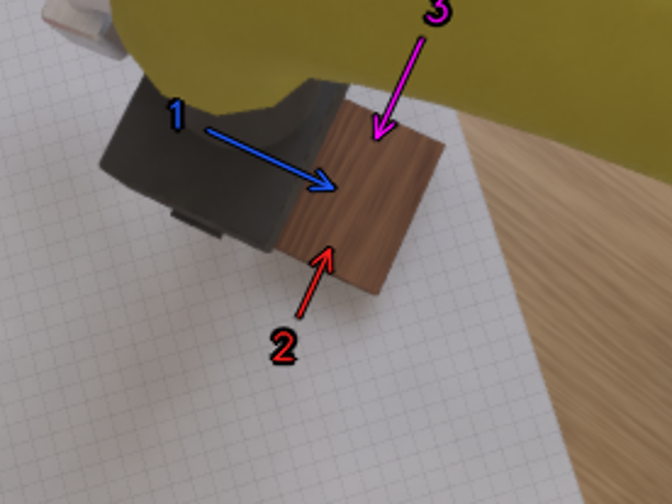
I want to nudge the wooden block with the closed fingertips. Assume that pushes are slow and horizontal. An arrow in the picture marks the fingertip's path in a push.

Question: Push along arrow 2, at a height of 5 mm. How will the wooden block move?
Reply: It slides along with almost no turn.
